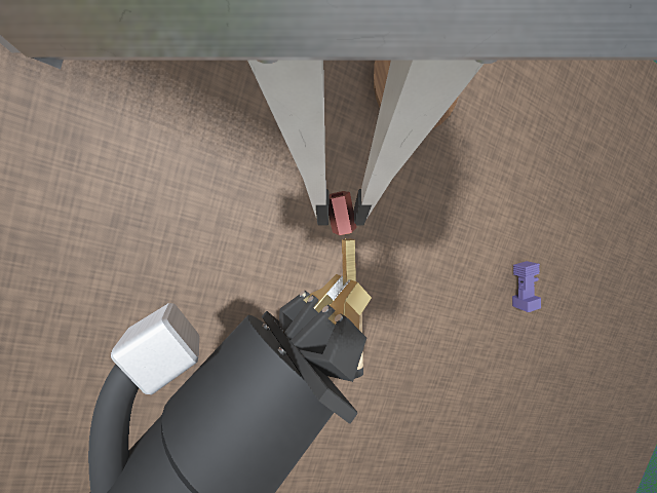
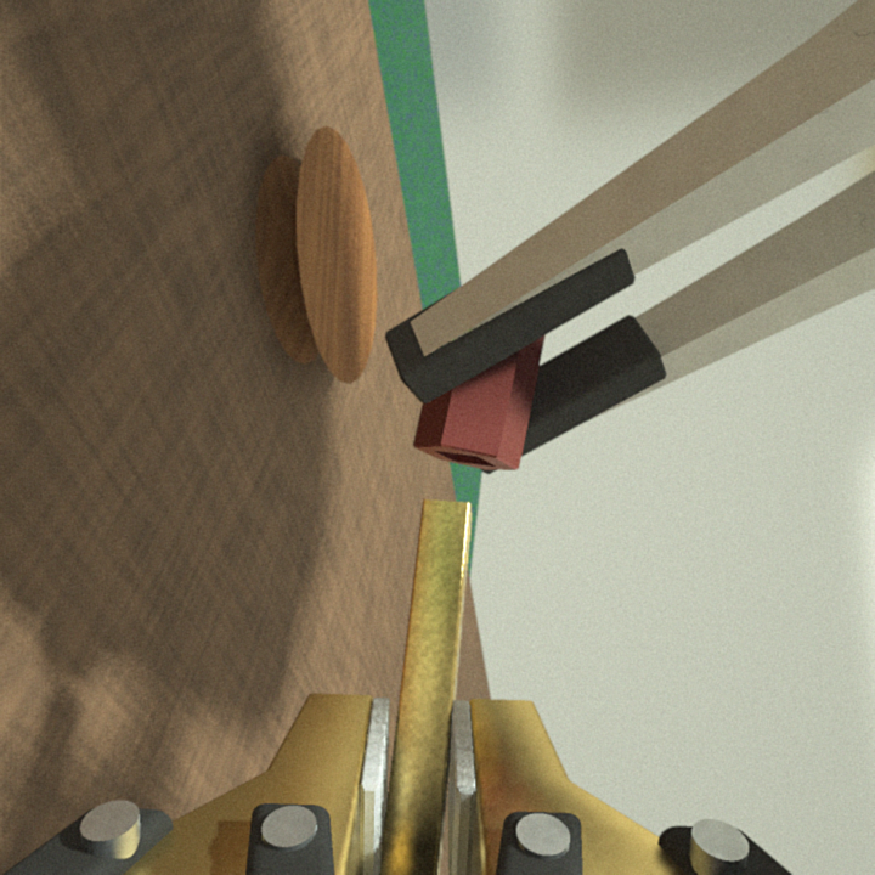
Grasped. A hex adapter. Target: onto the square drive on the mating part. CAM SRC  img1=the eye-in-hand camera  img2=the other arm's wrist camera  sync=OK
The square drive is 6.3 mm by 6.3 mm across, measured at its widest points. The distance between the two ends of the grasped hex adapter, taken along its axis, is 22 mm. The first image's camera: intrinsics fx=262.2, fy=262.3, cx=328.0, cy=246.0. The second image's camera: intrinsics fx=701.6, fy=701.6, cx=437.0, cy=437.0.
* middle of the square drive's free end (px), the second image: [447, 509]
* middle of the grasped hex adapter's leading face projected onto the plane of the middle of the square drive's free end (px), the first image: [345, 240]

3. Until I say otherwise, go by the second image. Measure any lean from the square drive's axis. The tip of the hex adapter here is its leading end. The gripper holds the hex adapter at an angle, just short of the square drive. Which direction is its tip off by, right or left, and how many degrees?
Left, 6.4 degrees

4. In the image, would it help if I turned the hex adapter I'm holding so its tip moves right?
Yes
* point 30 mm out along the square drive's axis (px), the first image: [346, 189]
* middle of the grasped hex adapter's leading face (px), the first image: [344, 230]

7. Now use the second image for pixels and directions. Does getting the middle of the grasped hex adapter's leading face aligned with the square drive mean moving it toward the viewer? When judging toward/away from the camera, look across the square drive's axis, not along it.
no

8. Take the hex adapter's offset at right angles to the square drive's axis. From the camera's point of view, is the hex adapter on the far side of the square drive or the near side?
The near side
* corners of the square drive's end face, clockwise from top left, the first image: [341, 239], [350, 238], [355, 239], [345, 241]
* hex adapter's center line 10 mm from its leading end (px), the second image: [480, 388]
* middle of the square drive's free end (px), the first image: [348, 239]

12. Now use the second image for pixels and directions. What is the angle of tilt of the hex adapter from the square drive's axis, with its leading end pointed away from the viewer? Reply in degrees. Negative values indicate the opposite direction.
14.7

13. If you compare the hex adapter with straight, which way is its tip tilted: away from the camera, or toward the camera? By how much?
Away from the camera, 14.7 degrees
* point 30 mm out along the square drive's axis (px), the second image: [466, 324]
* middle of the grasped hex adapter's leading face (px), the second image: [465, 458]

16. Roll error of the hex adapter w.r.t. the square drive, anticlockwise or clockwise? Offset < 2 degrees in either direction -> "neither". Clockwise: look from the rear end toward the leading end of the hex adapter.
clockwise
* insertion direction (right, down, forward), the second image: [-0.10, 0.90, -0.42]

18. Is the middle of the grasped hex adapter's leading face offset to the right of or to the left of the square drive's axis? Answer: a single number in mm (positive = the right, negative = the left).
1.7

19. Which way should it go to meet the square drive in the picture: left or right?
Left
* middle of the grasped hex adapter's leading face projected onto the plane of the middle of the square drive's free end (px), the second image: [461, 502]
